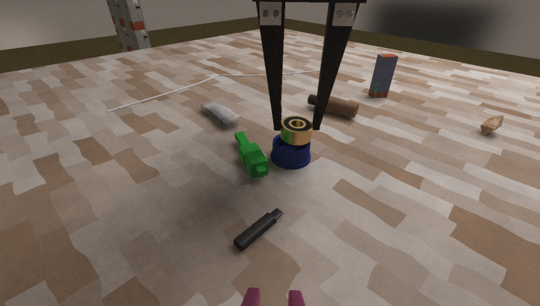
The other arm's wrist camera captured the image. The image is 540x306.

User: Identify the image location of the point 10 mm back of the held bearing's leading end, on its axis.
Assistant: (296, 128)
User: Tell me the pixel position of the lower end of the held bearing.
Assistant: (295, 136)
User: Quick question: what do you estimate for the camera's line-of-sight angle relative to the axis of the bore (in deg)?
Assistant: 58°
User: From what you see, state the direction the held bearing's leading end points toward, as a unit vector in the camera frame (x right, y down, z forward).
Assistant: [-0.05, 0.77, 0.63]
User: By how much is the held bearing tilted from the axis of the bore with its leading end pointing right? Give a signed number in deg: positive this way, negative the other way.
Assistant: -2
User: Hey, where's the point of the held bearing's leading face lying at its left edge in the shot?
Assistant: (280, 134)
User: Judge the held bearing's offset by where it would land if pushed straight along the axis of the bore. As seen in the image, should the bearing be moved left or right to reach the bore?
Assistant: Left
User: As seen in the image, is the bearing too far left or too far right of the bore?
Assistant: Too far right
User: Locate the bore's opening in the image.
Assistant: (291, 141)
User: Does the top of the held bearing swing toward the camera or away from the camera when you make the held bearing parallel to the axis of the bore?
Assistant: Away
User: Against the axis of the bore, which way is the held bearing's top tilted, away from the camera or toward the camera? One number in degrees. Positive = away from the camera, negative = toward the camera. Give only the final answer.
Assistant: -3
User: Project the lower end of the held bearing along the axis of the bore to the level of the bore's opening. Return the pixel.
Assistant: (295, 141)
